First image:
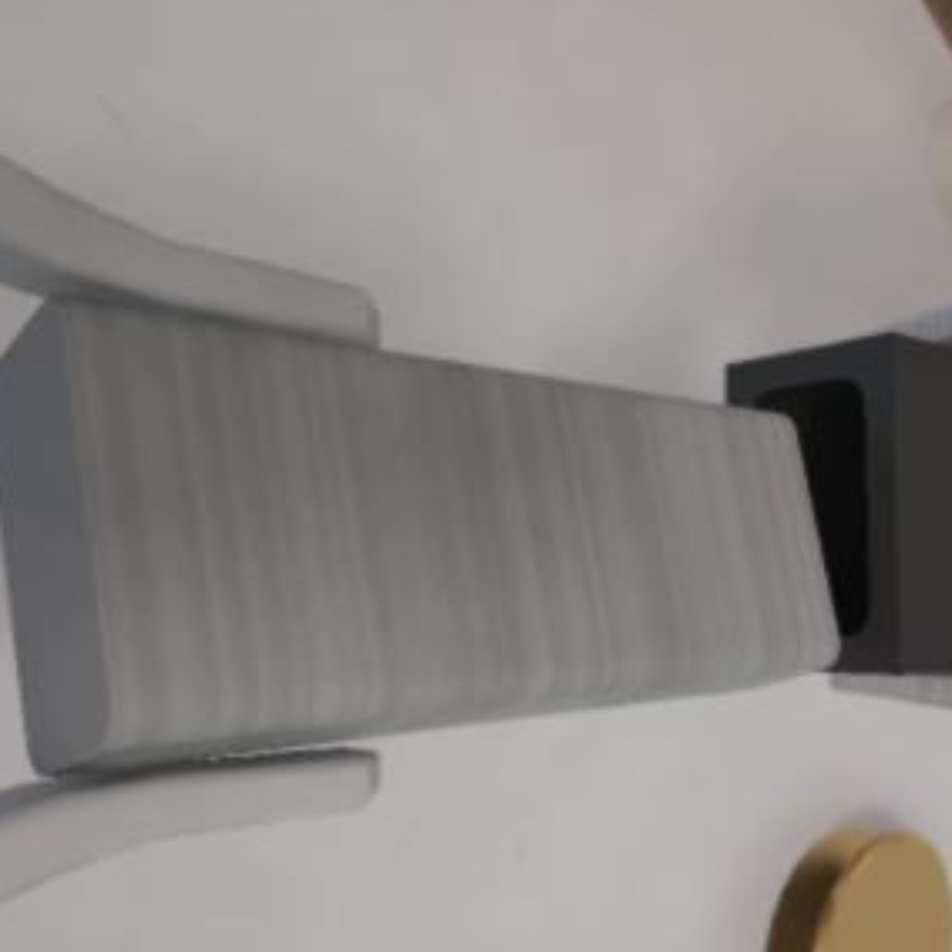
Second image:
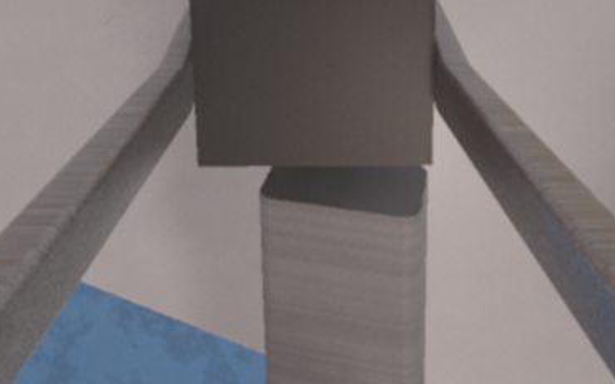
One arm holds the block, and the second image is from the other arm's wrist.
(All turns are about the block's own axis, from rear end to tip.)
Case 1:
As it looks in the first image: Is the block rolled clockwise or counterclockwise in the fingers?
Counterclockwise
